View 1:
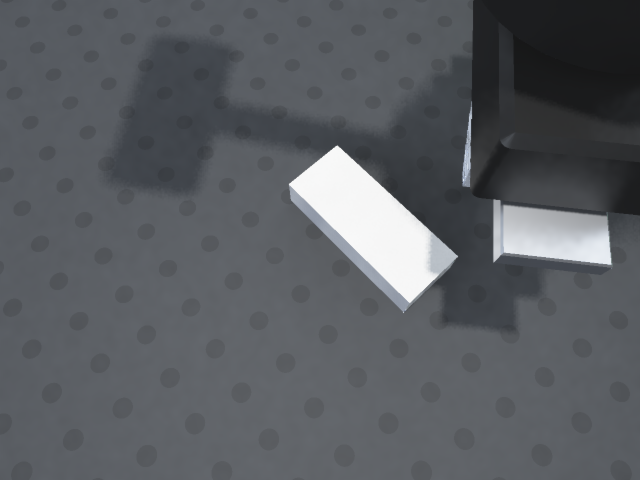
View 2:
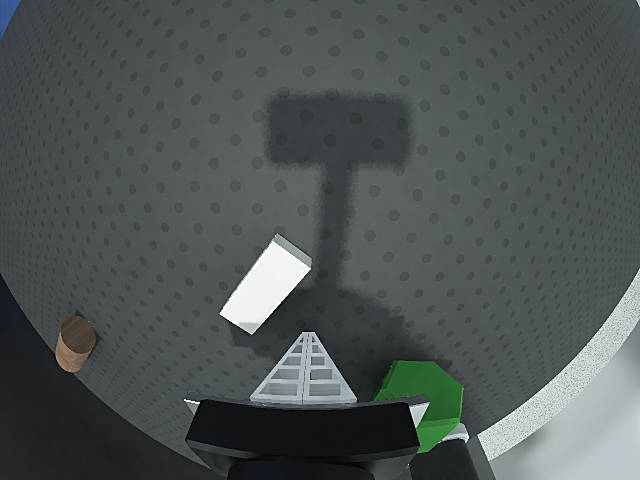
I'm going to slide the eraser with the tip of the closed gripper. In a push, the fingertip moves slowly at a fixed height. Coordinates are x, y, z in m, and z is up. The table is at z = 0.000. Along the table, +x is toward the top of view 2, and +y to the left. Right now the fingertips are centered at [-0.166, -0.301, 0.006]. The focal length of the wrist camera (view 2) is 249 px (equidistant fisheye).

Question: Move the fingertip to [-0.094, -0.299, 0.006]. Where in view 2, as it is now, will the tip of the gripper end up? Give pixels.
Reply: [300, 227]

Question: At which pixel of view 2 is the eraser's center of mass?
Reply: [263, 287]

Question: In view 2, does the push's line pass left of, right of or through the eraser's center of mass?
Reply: Right of it

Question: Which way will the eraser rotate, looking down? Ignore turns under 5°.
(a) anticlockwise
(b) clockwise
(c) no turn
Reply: a
